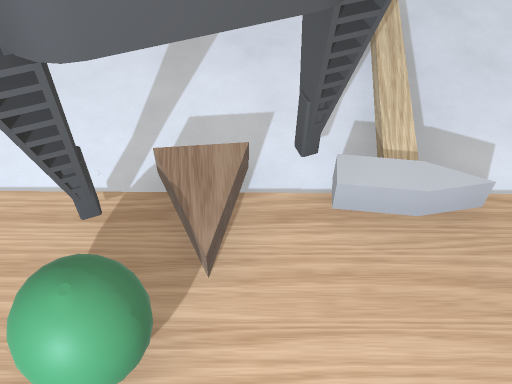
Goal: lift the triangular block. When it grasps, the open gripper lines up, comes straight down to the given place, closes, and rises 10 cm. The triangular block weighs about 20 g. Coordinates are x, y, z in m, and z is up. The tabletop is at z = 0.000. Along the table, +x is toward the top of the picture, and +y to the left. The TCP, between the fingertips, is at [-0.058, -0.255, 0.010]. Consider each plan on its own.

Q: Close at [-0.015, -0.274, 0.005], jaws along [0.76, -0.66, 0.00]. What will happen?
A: A finger hits the triangular block on the way in.

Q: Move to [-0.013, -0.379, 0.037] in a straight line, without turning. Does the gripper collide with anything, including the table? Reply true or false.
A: true

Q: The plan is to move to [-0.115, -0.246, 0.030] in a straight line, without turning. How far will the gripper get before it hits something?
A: About 0.046 m

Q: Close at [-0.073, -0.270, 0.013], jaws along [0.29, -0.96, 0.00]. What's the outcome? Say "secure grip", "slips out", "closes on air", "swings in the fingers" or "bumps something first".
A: bumps something first

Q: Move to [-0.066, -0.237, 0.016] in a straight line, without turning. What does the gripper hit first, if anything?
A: Nothing
